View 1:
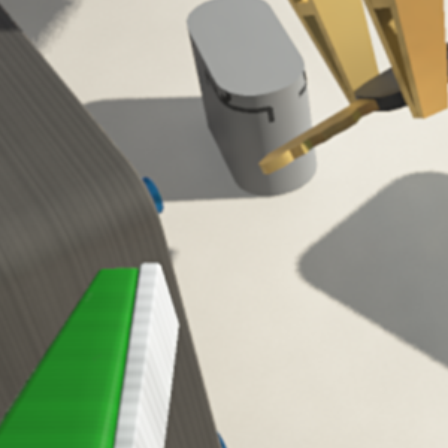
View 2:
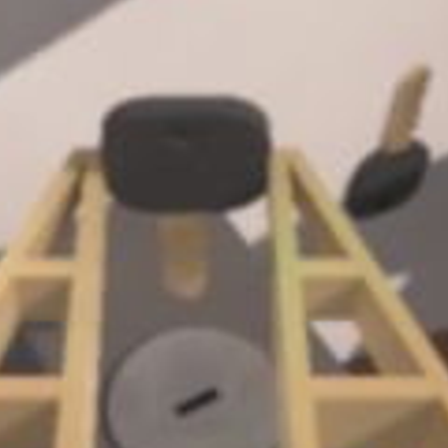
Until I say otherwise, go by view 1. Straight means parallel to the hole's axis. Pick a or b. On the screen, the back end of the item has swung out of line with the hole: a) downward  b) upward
b

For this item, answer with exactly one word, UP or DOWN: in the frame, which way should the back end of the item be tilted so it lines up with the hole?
DOWN

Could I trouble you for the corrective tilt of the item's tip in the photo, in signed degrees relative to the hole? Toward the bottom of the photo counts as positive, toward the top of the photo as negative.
-7°

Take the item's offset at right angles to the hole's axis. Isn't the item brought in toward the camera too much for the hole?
No

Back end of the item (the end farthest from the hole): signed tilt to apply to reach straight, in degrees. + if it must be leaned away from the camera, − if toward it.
2°

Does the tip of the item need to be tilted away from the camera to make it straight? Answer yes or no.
no

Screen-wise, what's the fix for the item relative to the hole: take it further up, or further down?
Take it further up on the screen.

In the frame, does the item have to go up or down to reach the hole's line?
It has to go up in the frame.

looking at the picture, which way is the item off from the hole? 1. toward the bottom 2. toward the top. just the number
1
